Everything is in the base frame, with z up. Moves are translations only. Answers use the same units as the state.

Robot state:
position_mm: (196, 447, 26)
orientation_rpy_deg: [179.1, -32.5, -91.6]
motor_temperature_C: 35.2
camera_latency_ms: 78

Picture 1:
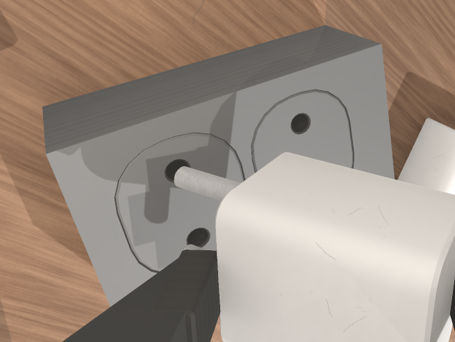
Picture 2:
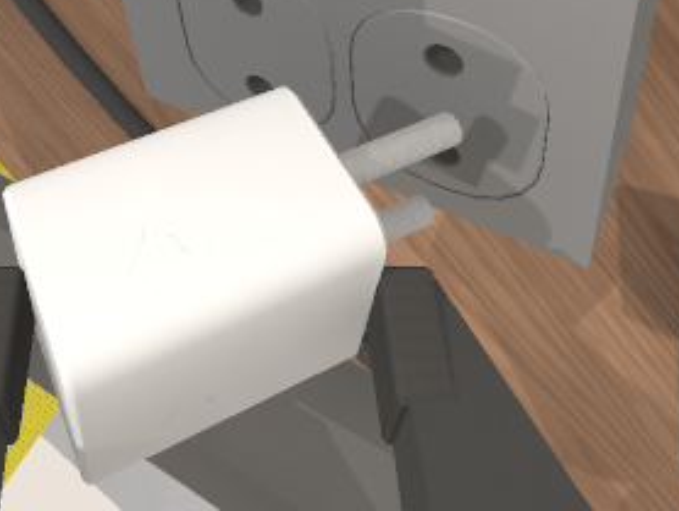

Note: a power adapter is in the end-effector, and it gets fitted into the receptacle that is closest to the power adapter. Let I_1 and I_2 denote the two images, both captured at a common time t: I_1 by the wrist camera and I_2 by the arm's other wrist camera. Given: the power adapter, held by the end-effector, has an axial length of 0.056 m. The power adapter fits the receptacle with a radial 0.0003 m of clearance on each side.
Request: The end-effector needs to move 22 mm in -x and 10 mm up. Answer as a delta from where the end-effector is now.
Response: (-22, 0, 10)
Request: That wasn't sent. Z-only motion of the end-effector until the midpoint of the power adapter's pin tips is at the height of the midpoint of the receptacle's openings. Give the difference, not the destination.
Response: (0, 0, -8)
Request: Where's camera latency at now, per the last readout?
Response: 78 ms
